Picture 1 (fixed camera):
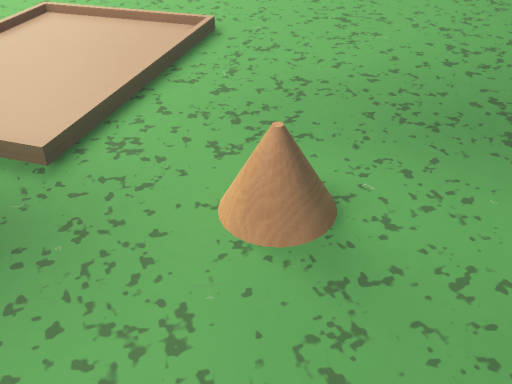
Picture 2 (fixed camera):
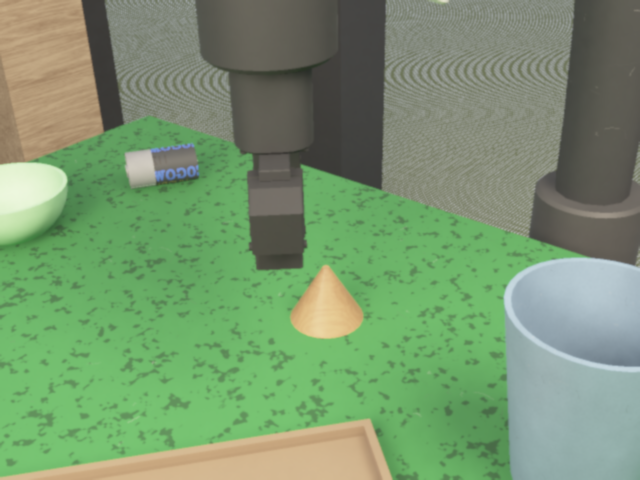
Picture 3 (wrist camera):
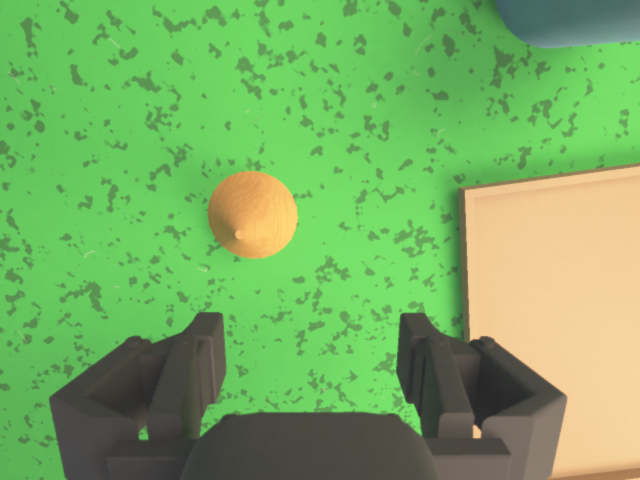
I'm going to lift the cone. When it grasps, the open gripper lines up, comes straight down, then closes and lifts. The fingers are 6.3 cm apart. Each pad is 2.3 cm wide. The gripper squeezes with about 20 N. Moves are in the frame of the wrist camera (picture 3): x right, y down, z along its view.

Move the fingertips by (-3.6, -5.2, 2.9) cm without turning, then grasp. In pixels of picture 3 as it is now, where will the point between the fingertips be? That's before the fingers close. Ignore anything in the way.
(230, 208)

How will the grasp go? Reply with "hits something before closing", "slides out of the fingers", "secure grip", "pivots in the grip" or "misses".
misses
